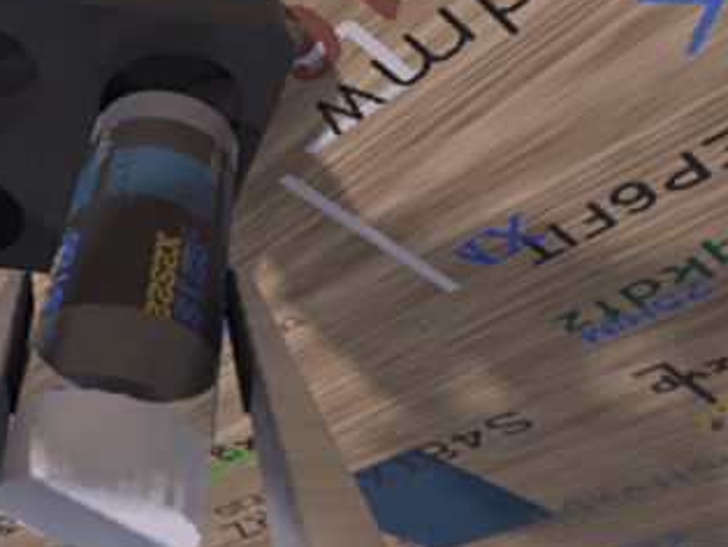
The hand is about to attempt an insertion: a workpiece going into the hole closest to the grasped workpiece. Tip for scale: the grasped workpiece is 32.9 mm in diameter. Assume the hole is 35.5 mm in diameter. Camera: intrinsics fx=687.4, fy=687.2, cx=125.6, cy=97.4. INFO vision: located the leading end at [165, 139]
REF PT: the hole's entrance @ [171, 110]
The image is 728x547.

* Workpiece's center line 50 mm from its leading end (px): [128, 337]
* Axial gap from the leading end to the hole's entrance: 11.2 mm
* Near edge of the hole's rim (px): [167, 52]
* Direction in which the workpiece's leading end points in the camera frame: [0.17, -0.66, 0.73]
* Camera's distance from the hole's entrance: 16.8 cm
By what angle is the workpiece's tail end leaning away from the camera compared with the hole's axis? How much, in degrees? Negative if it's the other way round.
1.2
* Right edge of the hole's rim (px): [244, 105]
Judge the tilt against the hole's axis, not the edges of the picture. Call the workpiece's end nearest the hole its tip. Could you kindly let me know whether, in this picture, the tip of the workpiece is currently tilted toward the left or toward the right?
The tip is tilted toward the right.
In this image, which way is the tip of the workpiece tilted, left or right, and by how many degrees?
Right, 10.3 degrees
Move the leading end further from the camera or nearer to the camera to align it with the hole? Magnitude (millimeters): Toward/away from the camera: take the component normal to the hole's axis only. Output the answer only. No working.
Further, 1.1 mm
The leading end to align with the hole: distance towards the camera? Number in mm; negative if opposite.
-1.1
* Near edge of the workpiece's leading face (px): [161, 92]
